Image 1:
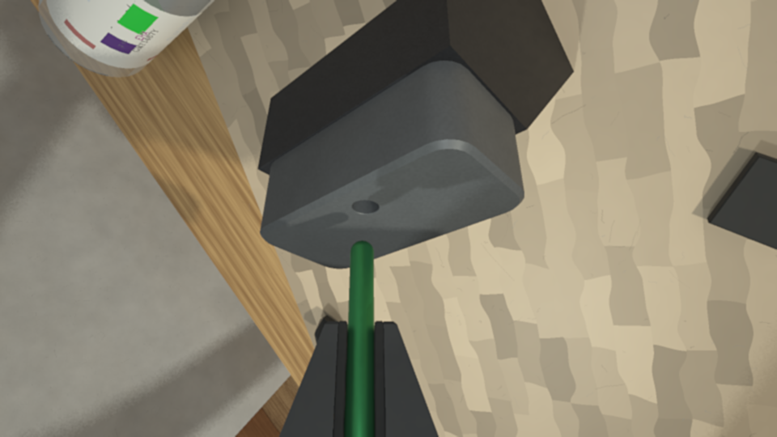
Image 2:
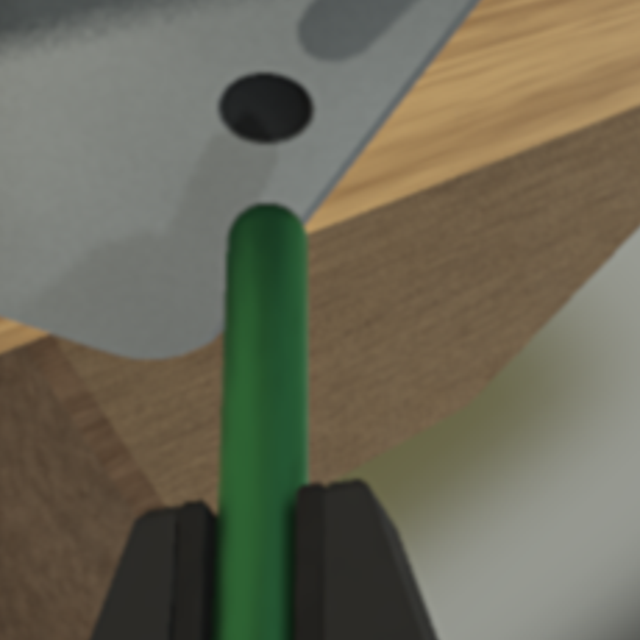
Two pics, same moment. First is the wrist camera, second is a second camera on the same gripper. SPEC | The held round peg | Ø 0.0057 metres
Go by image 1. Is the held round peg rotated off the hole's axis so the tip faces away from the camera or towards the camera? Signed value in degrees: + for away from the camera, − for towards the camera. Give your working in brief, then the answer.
If it were straight, the held round peg would be seen about 64° from end-on
It's seen about 55° from end-on
Its back end leans 64 - 55 = 9° towards the camera, so its tip points away from the camera
=> 9
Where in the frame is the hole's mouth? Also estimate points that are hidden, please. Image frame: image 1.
(365, 207)
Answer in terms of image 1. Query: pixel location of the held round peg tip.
(362, 242)
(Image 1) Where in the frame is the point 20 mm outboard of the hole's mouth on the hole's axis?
(362, 281)
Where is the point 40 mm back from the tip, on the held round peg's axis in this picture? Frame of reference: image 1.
(359, 416)
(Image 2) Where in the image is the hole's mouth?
(266, 109)
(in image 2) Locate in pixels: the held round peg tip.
(268, 210)
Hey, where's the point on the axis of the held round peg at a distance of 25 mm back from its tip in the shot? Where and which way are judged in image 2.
(262, 549)
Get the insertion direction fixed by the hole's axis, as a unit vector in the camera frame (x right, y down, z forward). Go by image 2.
[-0.01, -0.69, 0.73]
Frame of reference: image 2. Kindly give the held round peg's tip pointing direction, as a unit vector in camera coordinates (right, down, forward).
[-0.02, -0.79, 0.61]
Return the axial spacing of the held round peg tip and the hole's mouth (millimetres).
10.2 mm
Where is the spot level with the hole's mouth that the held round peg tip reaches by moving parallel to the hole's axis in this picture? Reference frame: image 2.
(273, 112)
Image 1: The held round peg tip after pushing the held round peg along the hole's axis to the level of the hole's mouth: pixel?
(363, 206)
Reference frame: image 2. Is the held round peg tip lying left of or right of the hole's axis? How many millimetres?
right, 0.5 mm
